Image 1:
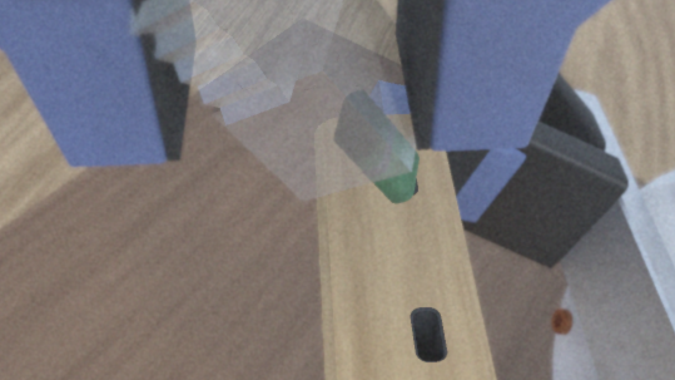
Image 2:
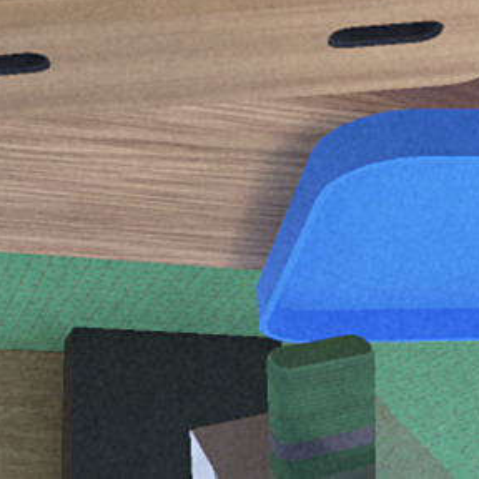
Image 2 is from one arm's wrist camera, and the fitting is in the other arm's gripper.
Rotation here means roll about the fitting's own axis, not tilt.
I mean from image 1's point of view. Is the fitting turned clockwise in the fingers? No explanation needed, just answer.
Yes

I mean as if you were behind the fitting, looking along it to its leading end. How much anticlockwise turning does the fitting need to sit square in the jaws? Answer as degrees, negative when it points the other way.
+17

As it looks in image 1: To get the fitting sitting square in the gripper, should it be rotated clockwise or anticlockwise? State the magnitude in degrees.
Anticlockwise, 17 degrees

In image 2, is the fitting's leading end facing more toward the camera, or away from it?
Toward

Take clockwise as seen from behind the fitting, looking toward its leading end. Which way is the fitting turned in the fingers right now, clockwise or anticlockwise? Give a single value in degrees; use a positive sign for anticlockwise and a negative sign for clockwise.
-17
